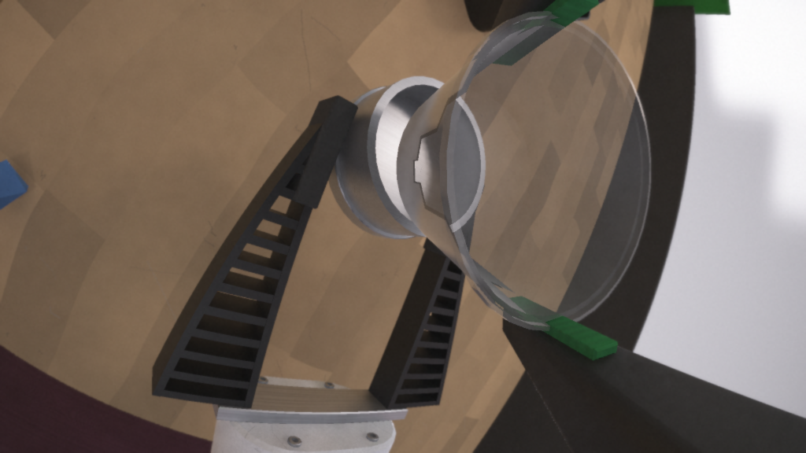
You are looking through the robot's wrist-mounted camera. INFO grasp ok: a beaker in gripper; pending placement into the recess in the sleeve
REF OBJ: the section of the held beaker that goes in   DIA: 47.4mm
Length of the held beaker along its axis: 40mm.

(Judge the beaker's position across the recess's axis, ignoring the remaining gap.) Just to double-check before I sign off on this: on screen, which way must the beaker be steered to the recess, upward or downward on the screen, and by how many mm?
Upward, 6 mm
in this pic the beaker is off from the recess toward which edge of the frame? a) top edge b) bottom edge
b
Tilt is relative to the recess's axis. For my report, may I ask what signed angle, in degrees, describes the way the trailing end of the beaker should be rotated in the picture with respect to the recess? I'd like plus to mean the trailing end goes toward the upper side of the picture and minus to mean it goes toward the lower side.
+3°
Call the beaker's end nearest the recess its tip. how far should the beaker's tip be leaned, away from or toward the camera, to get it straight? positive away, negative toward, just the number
-16°
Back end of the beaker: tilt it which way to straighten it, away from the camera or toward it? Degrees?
Away from the camera, 16°
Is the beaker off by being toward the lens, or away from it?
Toward the lens, 6 mm.
